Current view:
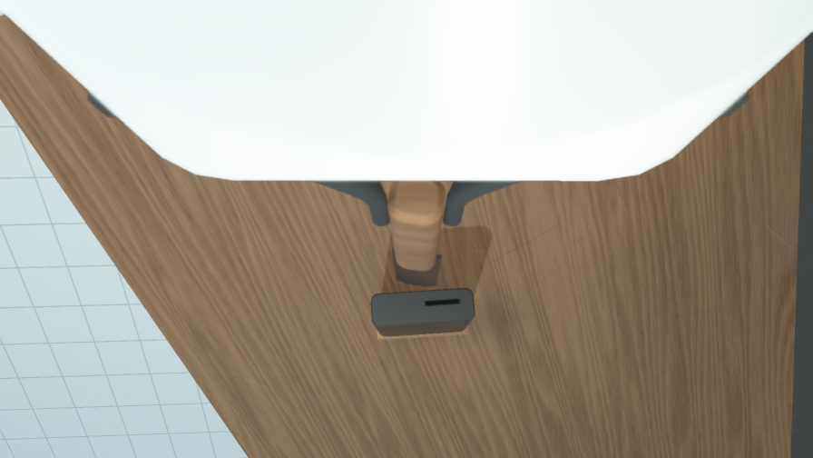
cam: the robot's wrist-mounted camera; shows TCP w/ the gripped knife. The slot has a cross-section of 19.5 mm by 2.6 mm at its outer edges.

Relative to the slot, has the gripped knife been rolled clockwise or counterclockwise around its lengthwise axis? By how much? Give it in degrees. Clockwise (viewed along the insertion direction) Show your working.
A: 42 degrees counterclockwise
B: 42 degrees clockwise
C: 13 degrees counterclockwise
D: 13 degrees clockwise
Across its tip, its midline runs from [406, 283] to [426, 286]
Matched to the slot, that would run from [406, 285] to [426, 283]
So it's rolled about 13° clockwise
So: D
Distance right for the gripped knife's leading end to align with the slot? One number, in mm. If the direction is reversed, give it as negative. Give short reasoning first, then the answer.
Tip at [416, 284], slot at [442, 301]
Gap along the axis ≈ 60.4 mm
Pushed straight in, it lands at [416, 303]
Its miss has a component of 26.1 px left
Scale that way ≈ 1.74 px/mm
Offset = 26.1 / 1.74 = 15.0 mm
So: 15.0
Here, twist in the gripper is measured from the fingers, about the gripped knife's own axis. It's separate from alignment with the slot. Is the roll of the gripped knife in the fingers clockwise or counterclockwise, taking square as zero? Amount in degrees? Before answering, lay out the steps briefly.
Across its tip, its midline runs from [406, 283] to [426, 286]
Square in the fingers, that would run from [406, 284] to [426, 284]
So it's rolled about 9° clockwise
So: clockwise, 9 degrees
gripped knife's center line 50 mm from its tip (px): [416, 261]
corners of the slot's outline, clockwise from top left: [425, 300], [459, 298], [459, 303], [425, 305]
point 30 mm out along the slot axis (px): [445, 293]
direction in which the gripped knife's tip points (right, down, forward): [0.01, 0.28, 0.96]
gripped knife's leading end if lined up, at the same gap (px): [448, 282]
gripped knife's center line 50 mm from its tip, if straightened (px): [416, 261]
